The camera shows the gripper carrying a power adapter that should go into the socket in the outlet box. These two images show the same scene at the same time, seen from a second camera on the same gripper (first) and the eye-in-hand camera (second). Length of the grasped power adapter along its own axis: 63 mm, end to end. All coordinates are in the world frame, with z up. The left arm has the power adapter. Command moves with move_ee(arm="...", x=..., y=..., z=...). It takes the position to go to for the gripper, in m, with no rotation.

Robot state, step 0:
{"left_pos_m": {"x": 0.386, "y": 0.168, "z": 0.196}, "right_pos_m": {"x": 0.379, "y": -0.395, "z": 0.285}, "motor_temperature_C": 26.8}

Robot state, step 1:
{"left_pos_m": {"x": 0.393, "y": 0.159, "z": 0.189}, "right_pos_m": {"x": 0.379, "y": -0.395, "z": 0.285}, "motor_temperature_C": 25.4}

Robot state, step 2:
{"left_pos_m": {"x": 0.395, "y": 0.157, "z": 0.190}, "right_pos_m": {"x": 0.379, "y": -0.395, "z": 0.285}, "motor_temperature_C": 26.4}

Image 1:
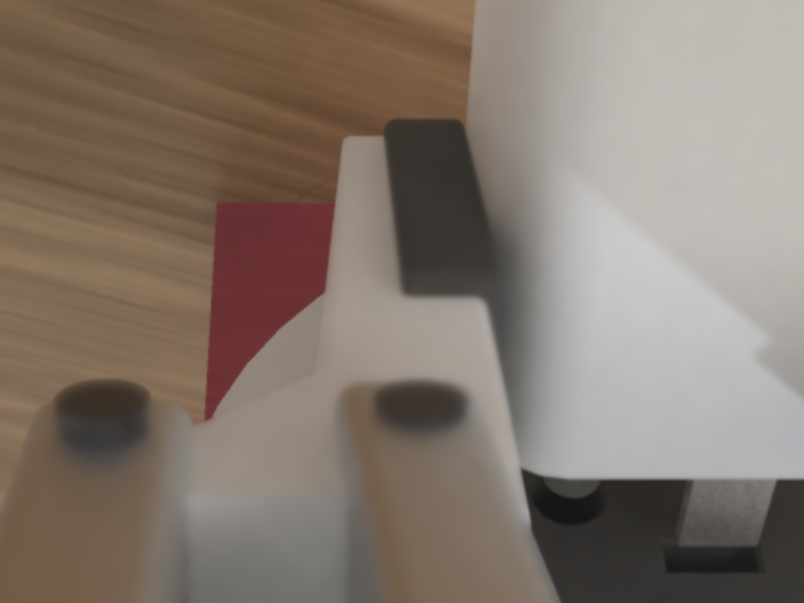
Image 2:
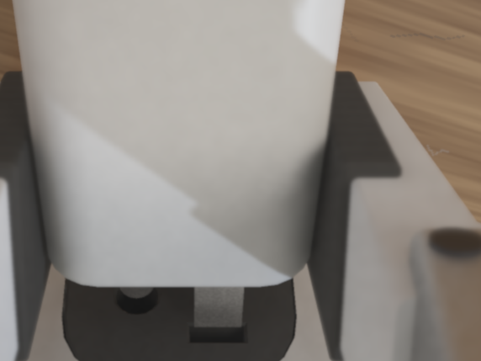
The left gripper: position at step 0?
{"x": 0.386, "y": 0.168, "z": 0.196}
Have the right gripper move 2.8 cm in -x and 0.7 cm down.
move_ee(arm="right", x=0.351, y=-0.395, z=0.278)
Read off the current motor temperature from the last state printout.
26.4 C
